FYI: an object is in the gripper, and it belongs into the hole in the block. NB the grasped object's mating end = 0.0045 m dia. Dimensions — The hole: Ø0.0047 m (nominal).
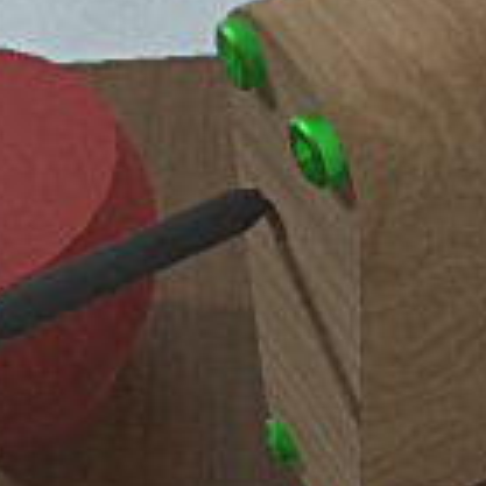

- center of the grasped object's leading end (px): x=261, y=200
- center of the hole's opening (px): x=276, y=224
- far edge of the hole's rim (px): x=270, y=226
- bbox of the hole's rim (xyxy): [265, 202, 287, 246]
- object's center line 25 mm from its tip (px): x=31, y=303
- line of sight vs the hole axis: 74 degrees
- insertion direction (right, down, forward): [0.88, -0.43, 0.19]

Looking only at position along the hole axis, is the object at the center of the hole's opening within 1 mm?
yes
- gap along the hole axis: 0.2 mm
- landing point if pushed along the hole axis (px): x=262, y=200
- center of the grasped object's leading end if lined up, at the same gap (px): x=274, y=224

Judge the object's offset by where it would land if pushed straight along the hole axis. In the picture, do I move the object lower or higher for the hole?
Move it lower in the picture.

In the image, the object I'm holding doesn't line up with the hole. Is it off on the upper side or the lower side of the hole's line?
upper

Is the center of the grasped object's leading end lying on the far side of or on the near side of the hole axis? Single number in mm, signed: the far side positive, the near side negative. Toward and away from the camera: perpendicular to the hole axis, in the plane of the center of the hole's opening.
1.1
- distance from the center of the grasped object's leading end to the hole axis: 2.9 mm
